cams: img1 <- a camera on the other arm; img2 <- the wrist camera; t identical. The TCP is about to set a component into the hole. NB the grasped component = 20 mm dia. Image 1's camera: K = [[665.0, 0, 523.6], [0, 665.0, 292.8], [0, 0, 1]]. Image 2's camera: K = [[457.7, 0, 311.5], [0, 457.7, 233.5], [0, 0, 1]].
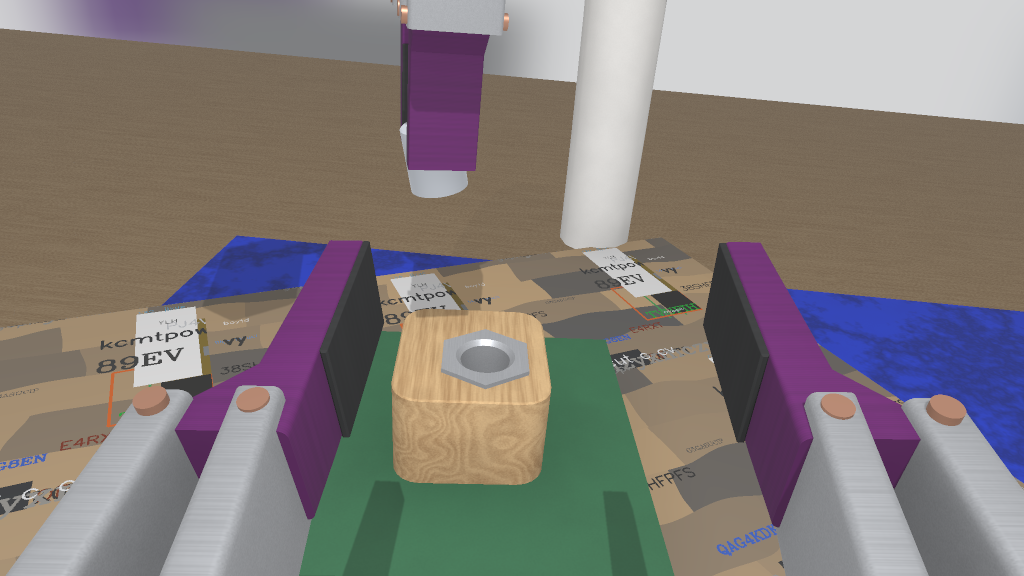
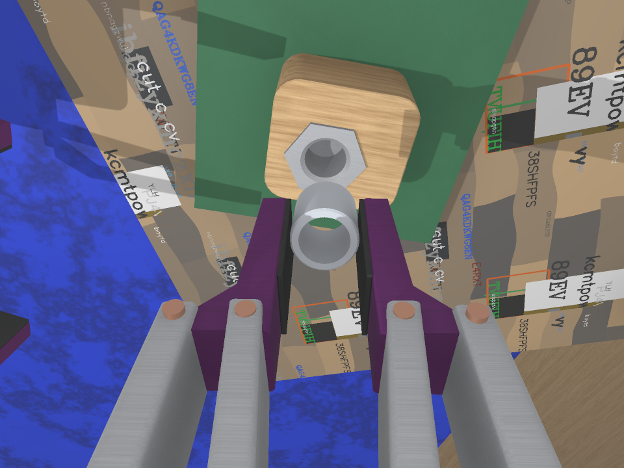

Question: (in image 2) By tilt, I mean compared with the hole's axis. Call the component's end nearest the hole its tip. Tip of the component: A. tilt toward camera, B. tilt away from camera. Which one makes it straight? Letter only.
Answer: A
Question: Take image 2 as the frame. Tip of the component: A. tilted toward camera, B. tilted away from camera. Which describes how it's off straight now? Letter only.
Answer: B
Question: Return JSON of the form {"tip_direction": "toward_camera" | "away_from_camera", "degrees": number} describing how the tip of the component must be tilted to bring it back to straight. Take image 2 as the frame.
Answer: {"tip_direction": "toward_camera", "degrees": 10}
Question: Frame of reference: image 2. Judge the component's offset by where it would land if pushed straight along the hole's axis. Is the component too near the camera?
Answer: Yes
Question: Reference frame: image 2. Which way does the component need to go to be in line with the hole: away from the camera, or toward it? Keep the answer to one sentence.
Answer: It needs to go away from the camera.
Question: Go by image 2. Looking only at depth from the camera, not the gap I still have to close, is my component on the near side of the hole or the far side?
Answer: It's on the near side.
